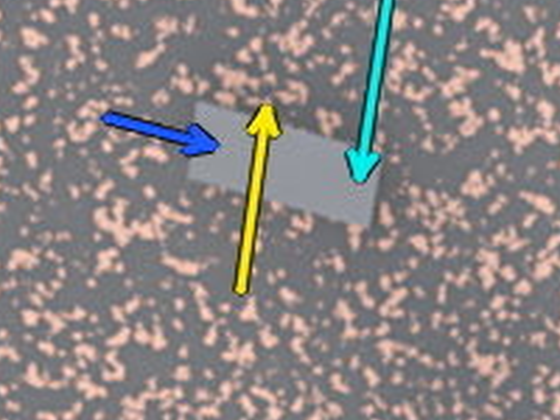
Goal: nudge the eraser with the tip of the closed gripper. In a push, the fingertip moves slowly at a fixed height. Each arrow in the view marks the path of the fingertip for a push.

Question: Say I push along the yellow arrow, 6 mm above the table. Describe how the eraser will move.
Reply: It slides, and turns clockwise by about 55° (seen from above).
